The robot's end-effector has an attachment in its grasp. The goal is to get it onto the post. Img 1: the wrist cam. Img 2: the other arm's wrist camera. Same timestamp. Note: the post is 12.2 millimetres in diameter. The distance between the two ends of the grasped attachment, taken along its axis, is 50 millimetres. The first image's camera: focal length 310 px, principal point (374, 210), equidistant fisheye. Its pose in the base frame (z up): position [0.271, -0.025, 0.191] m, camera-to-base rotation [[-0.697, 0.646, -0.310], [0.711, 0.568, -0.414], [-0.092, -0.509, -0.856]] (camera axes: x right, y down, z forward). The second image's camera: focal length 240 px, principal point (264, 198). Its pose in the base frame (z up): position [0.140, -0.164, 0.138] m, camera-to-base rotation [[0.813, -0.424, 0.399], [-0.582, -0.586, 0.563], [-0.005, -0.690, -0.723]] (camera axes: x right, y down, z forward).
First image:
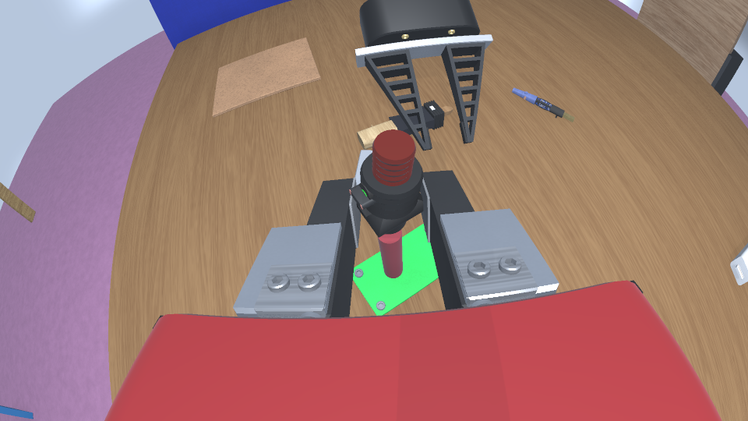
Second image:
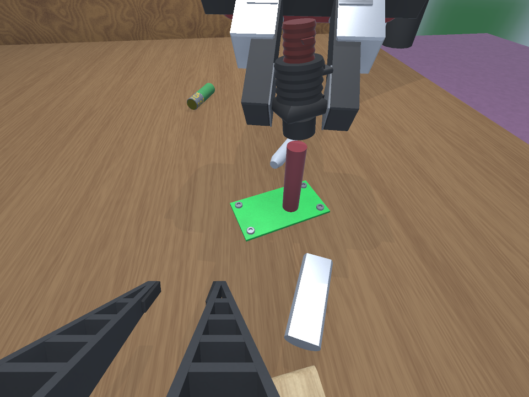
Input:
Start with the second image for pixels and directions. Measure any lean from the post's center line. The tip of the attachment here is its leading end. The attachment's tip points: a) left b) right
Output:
b

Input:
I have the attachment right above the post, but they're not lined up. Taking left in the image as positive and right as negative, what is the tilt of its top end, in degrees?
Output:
6°

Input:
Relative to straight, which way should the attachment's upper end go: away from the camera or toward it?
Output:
Its upper end should go toward the camera.

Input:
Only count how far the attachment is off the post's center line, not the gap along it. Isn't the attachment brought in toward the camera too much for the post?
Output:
Yes

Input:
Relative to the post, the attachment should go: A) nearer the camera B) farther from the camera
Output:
B

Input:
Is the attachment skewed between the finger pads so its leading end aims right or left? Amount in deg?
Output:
Right, 6°

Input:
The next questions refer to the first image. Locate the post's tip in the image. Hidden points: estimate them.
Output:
(389, 232)

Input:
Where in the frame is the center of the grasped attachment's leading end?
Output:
(387, 217)

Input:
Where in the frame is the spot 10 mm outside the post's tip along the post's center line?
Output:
(388, 222)

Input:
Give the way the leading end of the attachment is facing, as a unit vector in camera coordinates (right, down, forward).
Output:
[-0.01, 0.49, 0.87]

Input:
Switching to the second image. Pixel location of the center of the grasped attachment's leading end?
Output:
(298, 132)

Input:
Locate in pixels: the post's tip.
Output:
(296, 146)

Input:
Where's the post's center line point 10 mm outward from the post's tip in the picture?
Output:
(298, 131)

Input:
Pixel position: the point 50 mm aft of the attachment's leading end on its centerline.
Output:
(298, 22)

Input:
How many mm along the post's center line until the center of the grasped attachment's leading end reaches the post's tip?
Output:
10.8 mm

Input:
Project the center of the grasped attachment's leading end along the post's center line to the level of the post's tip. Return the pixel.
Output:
(297, 148)

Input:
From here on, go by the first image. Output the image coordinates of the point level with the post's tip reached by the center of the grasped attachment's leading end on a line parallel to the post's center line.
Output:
(388, 227)

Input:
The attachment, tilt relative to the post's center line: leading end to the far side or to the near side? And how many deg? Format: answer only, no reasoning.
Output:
Far side, 2°

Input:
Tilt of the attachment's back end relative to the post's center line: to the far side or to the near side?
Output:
Near side
